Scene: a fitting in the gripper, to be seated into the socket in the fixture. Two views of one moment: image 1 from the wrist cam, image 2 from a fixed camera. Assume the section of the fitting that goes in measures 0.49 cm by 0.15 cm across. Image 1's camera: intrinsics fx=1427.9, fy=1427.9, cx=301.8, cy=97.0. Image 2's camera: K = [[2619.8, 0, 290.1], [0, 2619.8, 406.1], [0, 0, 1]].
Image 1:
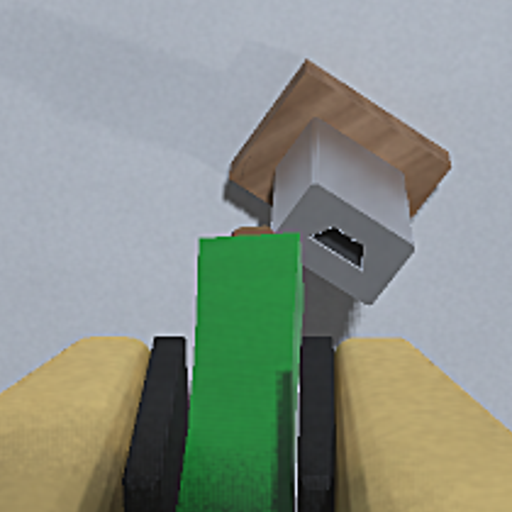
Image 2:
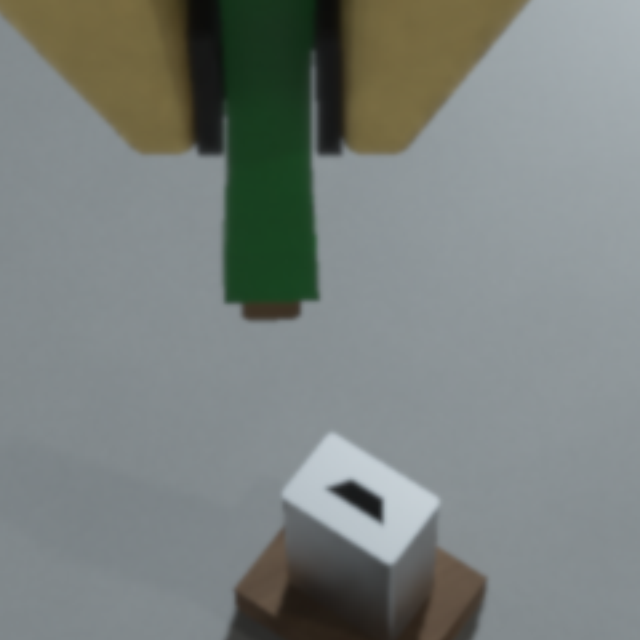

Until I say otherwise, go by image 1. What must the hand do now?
Twist the fitting 38 deg clockwise, as seen from its tail end. Move the fitting 7.7 mm right and 8.5 mm away from the camera. Then push it straight in.
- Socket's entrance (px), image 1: (342, 245)
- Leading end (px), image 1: (253, 232)
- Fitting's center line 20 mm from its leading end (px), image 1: (247, 356)
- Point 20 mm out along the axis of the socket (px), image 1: (345, 353)
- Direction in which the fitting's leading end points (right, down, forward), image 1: [-0.01, -0.33, 0.95]
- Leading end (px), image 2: (271, 315)
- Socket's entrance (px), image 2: (360, 497)
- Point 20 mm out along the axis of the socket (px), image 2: (360, 385)
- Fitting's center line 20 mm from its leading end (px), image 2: (269, 179)
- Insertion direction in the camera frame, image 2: [0.02, 0.48, 0.88]
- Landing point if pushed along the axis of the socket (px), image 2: (276, 408)
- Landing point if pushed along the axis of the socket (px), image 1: (261, 158)
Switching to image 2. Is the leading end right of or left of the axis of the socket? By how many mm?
7.0 mm left
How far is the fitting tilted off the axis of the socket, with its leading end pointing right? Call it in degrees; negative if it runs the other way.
-1
